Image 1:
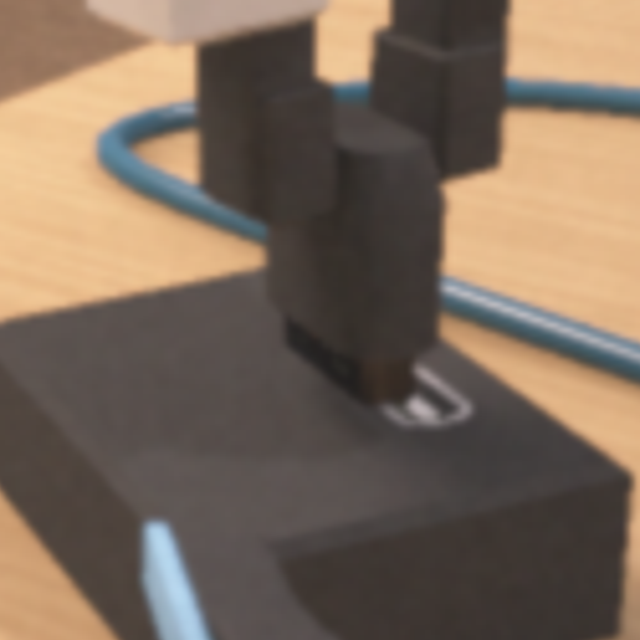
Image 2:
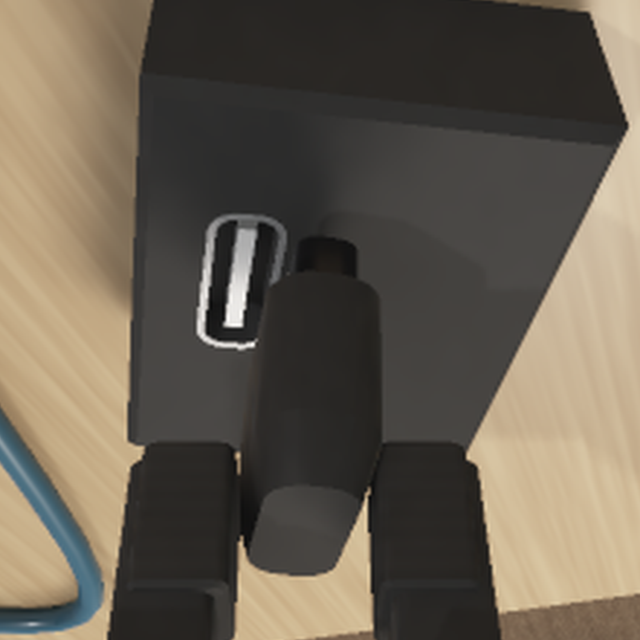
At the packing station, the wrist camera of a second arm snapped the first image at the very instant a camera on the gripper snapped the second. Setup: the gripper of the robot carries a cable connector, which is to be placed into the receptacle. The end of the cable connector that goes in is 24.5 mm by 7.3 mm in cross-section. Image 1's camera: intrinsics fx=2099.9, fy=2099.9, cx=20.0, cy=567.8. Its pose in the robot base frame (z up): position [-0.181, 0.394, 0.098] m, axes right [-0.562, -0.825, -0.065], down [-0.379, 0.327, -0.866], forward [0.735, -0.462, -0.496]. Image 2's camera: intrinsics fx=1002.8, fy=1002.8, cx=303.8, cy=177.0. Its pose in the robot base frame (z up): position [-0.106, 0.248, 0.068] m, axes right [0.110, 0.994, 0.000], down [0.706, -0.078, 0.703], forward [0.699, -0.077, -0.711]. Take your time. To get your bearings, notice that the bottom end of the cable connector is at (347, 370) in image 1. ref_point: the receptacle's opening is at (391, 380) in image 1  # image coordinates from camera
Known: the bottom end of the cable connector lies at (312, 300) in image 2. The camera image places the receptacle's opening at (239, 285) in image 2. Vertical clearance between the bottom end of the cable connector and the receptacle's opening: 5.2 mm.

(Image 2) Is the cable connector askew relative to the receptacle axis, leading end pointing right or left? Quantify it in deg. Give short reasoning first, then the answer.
Leading end at (312, 300)
20 mm back along its center line: (305, 449)
If it were straight, that would be at (313, 447)
The difference has a component of 7.7 px left
At about 9.29 px/mm, that's 7.7 / 9.29 = 0.8 mm
Its rear end leans asin(0.8 / 20) = 2° that way, so its leading end points right
=> Right, 2 deg
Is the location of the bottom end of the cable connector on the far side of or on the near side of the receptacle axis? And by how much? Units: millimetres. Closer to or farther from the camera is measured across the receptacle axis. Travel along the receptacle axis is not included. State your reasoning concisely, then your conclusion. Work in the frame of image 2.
Image 2: leading end at (312, 300), receptacle at (239, 285)
Image 1: leading end at (347, 370), receptacle at (391, 380)
Let g be the gap along the axis, d the offset away from image 2's camera, and s the offset to the right in image 2
s ≈ 9.1 mm
In image 2 it looks 1.3 mm out along the axis: 0.78 g + 0.63 d - 0.03 s = 1.3
In image 1 it looks -5.2 mm across the axis (right is positive): -0.58 d - 0.82 s = -5.2
Solving: g = 5.2 mm, d = -3.9 mm
=> Near side, 3.9 mm
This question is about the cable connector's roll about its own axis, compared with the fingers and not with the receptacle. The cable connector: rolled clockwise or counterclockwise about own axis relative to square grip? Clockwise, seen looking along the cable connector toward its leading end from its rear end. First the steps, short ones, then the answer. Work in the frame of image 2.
Across its leading end, its midline runs from (282, 296) to (342, 304)
Square in the fingers, that would run from (282, 299) to (342, 301)
So it's rolled about 9° clockwise
=> Clockwise
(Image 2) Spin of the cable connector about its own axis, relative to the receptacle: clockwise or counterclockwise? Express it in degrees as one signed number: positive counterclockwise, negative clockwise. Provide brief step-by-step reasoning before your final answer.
Across its leading end, its midline runs from (282, 296) to (342, 304)
Matched to the receptacle, that would run from (282, 296) to (342, 303)
So it's rolled about 1° clockwise
=> -1
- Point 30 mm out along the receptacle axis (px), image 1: (396, 145)
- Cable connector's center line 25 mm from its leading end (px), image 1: (354, 165)
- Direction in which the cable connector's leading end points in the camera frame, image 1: [0.04, 0.89, 0.46]
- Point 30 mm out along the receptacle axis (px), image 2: (226, 505)
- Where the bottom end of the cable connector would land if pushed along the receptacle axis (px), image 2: (312, 267)
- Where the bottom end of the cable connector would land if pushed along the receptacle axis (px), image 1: (346, 409)
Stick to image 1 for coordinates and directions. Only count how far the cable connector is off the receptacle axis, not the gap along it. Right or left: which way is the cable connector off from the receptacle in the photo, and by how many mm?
Left, 5.2 mm
